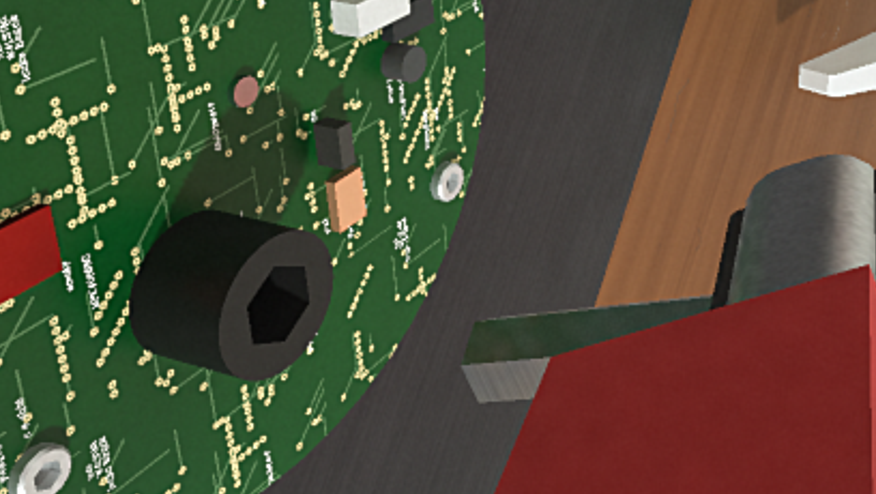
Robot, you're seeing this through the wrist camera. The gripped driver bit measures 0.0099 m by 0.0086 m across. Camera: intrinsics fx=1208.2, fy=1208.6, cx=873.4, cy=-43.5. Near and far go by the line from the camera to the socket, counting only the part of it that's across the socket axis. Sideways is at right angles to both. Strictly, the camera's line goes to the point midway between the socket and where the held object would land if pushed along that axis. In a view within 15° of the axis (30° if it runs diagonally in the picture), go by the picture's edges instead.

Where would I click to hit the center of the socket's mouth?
(279, 304)
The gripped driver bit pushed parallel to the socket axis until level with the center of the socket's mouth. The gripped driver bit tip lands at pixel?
(297, 309)
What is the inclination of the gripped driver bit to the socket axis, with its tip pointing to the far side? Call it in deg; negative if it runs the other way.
+13
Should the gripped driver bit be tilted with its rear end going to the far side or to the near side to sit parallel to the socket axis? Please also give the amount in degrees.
far side, 13 degrees
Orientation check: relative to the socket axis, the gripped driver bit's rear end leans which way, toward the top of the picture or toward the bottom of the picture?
up
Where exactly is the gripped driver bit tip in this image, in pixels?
(487, 359)
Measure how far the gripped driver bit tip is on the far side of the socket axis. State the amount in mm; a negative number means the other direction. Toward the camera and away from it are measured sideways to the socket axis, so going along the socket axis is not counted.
+3.4
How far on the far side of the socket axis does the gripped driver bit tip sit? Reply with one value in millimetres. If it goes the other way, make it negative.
+3.4
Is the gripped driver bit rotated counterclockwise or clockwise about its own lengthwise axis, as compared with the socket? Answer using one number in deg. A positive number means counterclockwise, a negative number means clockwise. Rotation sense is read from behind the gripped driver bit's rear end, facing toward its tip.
+4
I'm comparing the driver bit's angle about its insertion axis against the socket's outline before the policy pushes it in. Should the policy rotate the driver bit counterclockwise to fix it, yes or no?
No.
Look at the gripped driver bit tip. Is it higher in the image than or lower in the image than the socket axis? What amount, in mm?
0.0 mm
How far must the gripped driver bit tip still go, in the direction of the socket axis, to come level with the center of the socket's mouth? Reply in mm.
26.5 mm
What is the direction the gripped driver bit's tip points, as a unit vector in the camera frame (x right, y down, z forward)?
[-0.91, 0.20, 0.37]
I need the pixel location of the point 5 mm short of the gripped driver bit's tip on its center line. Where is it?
(523, 355)
